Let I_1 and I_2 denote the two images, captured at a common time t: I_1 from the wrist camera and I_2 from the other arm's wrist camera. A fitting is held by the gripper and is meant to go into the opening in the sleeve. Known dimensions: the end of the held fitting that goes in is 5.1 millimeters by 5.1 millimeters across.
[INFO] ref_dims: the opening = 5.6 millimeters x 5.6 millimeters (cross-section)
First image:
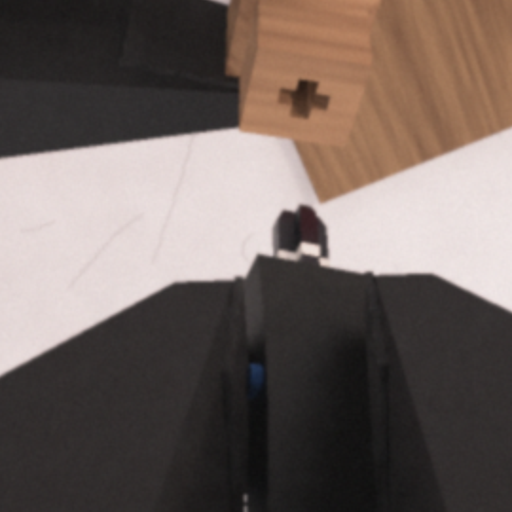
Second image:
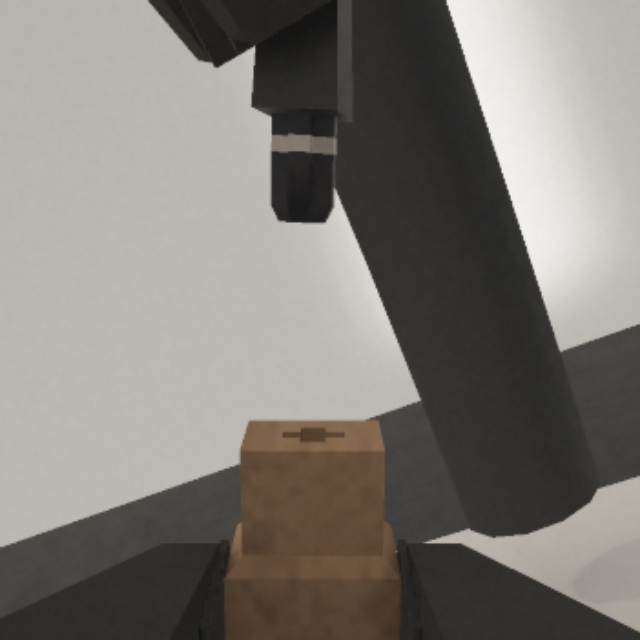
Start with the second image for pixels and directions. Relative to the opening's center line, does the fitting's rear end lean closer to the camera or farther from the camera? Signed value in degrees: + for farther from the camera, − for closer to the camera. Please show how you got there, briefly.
If it were straight, the fitting would be seen about 88° from end-on
It's seen about 89° from end-on
Its rear end leans 89 - 88 = 1° farther from the camera, so its tip points closer to the camera
=> +1
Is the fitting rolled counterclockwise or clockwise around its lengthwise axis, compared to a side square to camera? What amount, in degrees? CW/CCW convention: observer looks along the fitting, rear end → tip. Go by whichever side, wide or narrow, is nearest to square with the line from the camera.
Clockwise, 9°
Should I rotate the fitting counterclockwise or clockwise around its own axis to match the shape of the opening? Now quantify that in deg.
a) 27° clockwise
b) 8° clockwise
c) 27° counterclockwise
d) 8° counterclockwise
d
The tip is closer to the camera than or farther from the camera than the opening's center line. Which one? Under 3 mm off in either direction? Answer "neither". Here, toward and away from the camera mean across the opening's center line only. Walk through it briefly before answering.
The second image: tip at (302, 222), opening at (313, 434)
The first image: tip at (298, 216), opening at (303, 99)
Let g be the gap along the axis, d the offset away from the second image's camera, and s the offset to the right in the second image
s ≈ -0.9 mm
In the second image it looks 17.4 mm out along the axis: 0.97 g + 0.22 d = 17.4
In the first image it looks -0.8 mm across the axis (right is positive): 0.98 d - 0.21 s = -0.8
Solving: g = 18.2 mm, d = -1.0 mm
=> neither
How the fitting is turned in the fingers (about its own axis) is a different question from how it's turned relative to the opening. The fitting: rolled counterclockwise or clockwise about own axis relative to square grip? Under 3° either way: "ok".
Clockwise
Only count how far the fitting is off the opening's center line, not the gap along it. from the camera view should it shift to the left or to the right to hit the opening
to the right
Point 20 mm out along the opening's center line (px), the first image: (307, 238)
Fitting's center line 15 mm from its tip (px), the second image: (307, 22)
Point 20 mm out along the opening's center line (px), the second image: (312, 198)
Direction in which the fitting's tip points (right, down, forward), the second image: [-0.04, 0.95, 0.30]
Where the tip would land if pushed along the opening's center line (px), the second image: (303, 437)
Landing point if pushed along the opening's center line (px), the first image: (296, 92)
